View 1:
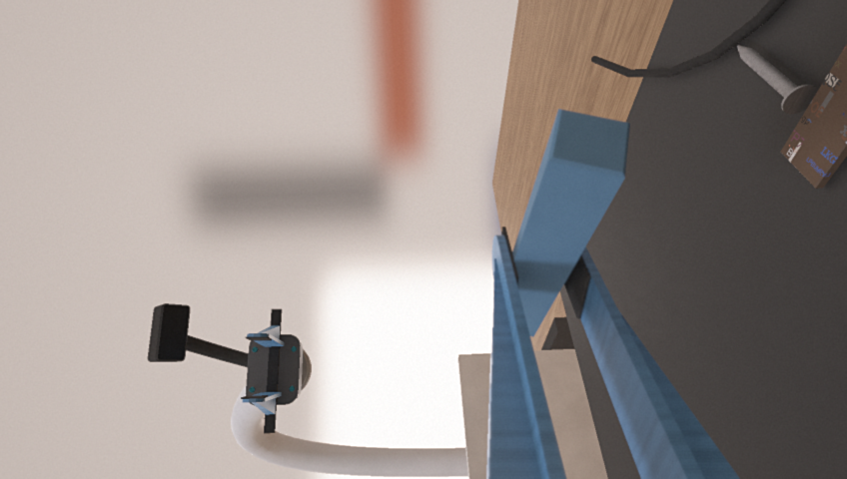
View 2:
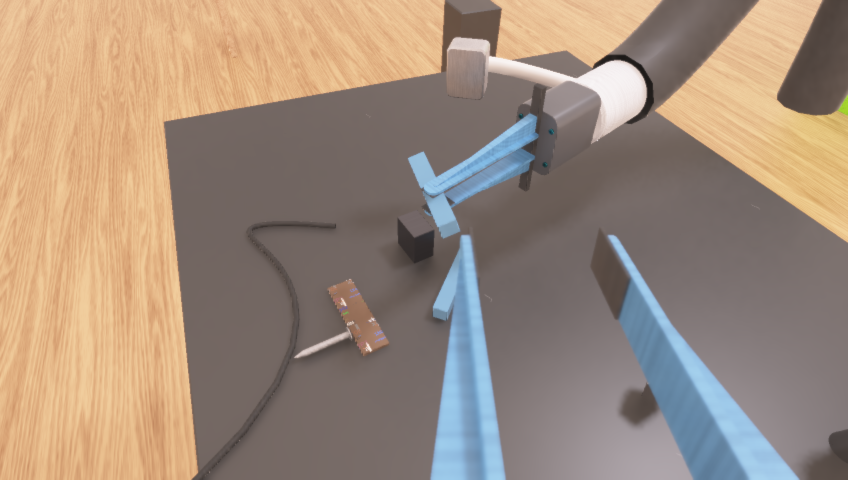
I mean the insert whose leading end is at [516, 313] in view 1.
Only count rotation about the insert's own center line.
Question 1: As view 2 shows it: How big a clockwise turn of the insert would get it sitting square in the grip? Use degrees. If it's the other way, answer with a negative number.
16
